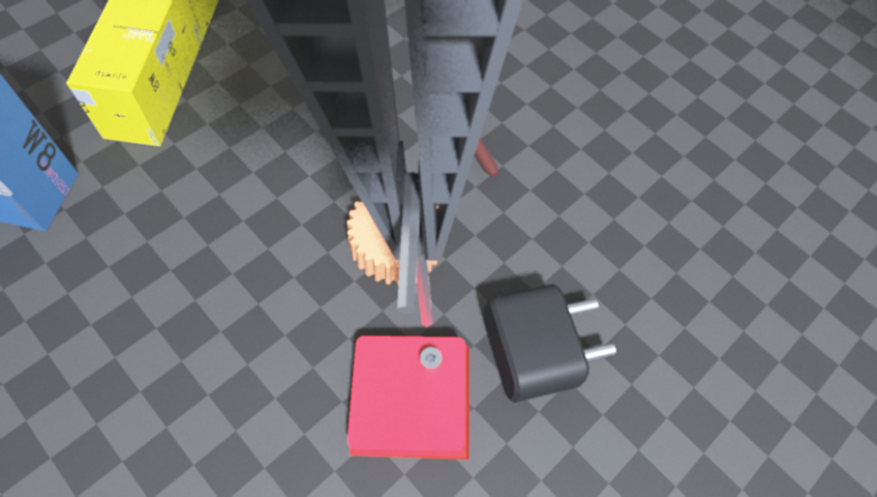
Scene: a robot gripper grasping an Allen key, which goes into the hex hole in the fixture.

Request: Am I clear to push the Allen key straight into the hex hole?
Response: Yes. It's lined up and straight, so slide it straight in.
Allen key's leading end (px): (427, 321)
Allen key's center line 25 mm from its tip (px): (424, 289)
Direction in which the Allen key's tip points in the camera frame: [0.02, 0.46, 0.89]
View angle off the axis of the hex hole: 17.6 degrees
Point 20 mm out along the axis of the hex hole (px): (429, 339)
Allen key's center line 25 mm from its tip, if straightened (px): (424, 289)
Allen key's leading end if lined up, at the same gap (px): (427, 321)
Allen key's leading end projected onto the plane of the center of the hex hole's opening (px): (431, 357)
